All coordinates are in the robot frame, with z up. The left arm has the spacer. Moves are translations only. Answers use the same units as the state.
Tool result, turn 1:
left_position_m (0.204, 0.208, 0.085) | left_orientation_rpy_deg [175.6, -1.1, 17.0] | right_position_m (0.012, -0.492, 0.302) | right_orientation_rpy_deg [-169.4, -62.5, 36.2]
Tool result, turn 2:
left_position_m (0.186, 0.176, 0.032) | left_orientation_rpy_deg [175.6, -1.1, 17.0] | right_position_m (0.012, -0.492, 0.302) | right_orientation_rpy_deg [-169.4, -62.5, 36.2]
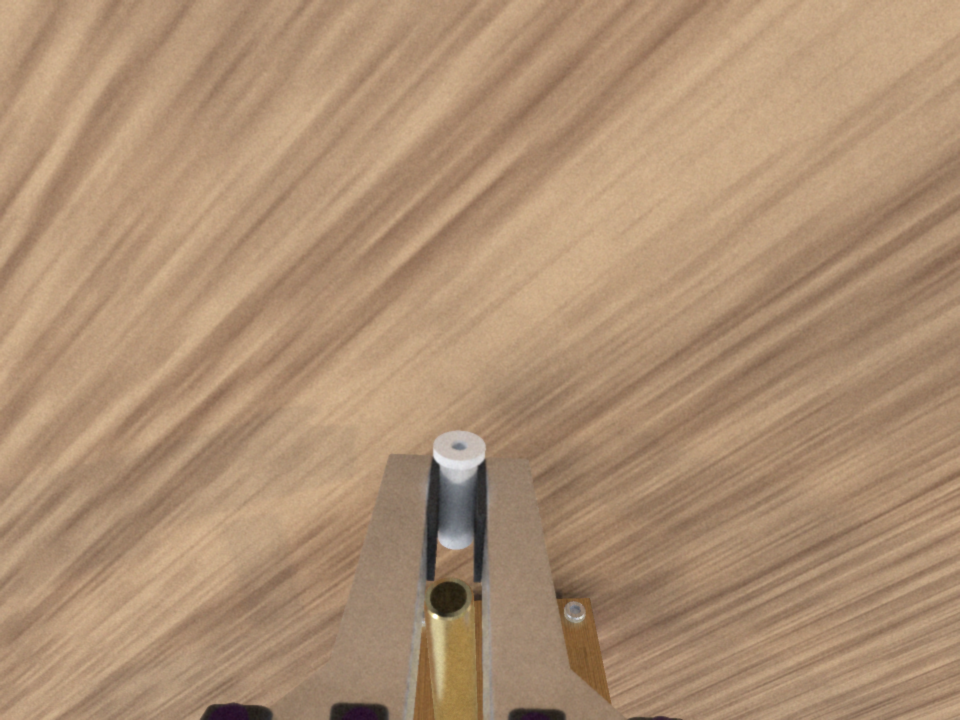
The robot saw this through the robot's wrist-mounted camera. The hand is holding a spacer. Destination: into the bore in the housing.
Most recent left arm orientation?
[175.6, -1.1, 17.0]
